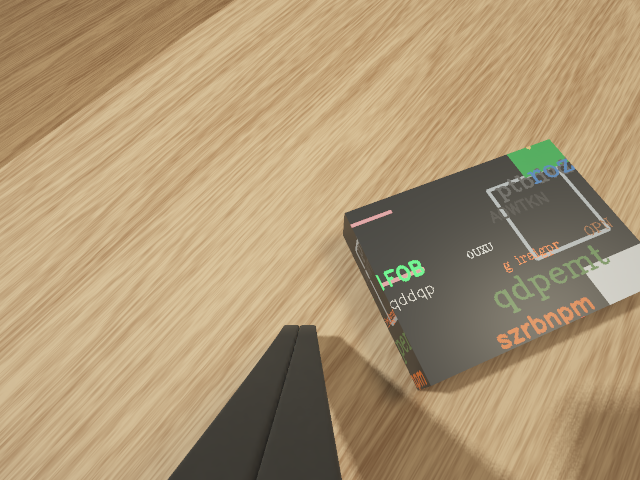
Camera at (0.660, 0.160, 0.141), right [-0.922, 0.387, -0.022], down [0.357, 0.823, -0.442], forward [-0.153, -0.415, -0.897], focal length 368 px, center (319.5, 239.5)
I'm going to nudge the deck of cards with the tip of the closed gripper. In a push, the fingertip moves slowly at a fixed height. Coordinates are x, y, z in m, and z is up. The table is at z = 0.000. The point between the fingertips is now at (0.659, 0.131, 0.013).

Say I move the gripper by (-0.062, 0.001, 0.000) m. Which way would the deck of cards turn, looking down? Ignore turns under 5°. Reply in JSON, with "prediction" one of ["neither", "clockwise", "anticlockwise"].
{"prediction": "neither"}

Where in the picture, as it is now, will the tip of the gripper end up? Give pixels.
(457, 269)
